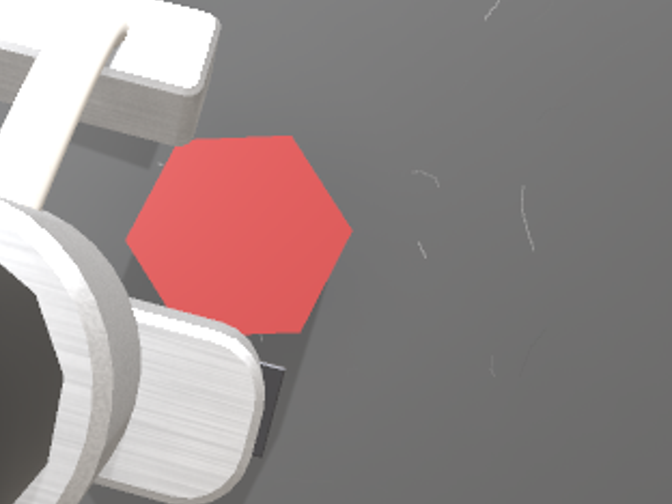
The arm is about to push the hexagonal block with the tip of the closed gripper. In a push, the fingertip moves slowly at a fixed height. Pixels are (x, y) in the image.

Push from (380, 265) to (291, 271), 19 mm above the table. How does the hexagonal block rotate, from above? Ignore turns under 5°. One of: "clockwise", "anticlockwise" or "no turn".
clockwise
